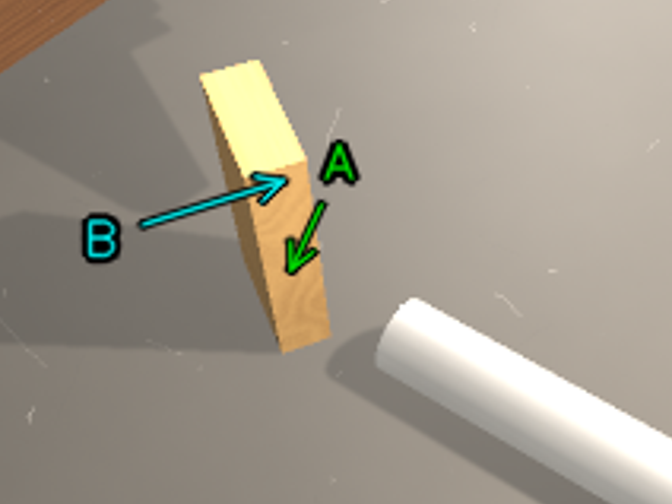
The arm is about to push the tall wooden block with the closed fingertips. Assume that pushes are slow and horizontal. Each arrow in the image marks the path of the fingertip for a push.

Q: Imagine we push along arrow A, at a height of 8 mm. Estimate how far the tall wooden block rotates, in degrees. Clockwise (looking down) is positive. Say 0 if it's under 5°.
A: -25
